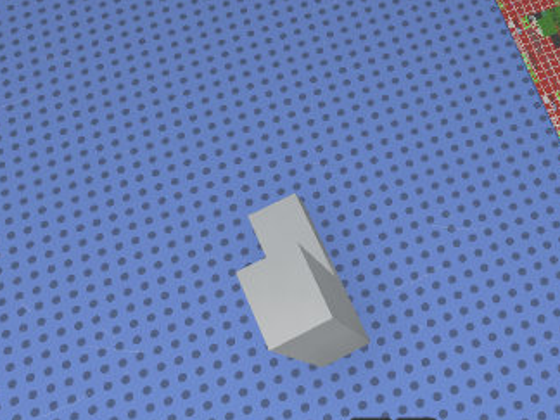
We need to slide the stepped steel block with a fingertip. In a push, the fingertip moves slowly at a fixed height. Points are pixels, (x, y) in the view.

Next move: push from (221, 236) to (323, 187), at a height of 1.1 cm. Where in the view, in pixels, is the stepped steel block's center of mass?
(307, 296)

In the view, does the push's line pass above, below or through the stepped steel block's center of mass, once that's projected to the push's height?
Above it

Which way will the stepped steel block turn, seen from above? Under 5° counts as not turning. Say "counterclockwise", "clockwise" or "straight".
clockwise
